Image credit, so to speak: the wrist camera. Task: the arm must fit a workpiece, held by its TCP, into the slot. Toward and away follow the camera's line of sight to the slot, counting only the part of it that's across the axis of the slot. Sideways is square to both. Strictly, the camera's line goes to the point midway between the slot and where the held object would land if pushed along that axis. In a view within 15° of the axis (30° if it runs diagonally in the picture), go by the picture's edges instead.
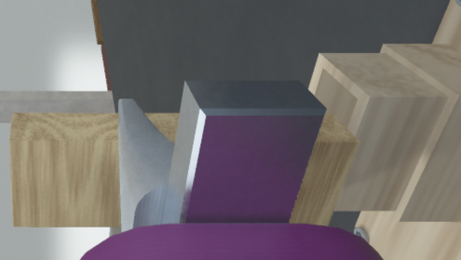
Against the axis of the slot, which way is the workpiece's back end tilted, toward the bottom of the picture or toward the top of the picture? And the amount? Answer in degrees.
0°

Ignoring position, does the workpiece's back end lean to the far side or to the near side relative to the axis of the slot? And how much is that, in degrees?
0°

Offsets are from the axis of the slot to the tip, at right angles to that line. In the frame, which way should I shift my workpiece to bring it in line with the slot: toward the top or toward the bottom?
top

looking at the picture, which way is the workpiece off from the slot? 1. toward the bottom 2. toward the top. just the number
1

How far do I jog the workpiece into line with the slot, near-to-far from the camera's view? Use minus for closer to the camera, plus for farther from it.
+8.2 mm

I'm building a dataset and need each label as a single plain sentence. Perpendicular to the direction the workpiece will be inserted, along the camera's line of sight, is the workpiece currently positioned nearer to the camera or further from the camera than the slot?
It is positioned nearer to the camera.

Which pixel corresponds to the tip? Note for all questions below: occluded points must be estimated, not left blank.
(331, 171)

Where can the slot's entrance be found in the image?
(323, 130)

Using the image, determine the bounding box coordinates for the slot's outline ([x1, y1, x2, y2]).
[295, 67, 357, 194]

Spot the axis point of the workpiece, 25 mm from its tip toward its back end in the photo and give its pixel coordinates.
(239, 171)

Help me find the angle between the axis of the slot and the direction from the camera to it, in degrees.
57

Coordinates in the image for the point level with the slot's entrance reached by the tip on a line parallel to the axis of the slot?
(351, 171)

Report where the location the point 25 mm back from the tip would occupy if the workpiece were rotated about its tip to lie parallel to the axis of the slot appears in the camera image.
(239, 171)
